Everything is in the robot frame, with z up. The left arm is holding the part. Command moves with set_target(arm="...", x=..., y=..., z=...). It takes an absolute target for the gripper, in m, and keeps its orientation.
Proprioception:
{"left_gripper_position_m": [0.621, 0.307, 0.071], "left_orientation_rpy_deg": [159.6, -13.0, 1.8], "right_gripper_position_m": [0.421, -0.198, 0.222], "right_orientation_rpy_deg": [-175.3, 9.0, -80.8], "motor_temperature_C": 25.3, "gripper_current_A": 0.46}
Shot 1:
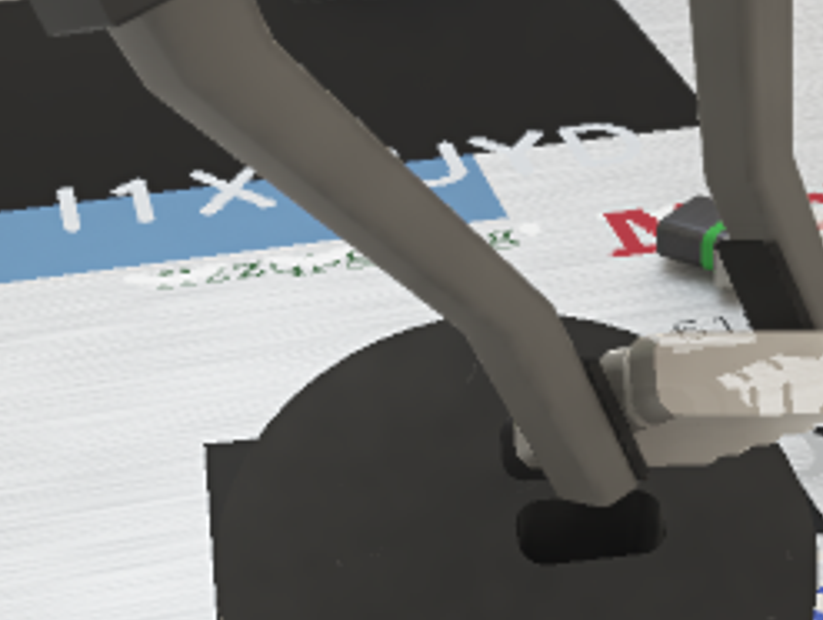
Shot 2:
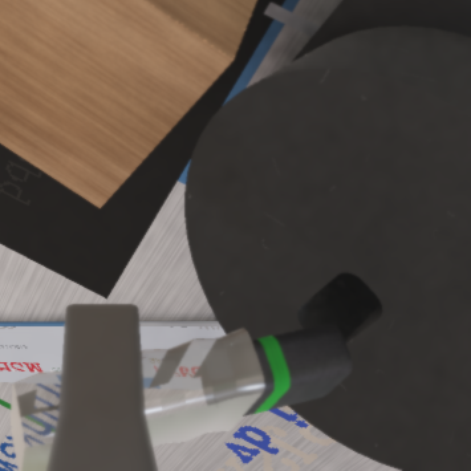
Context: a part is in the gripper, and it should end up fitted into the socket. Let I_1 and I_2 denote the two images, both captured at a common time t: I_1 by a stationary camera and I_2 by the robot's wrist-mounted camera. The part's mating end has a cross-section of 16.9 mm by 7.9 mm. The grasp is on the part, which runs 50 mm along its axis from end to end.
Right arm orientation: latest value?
[-175.3, 9.0, -80.8]
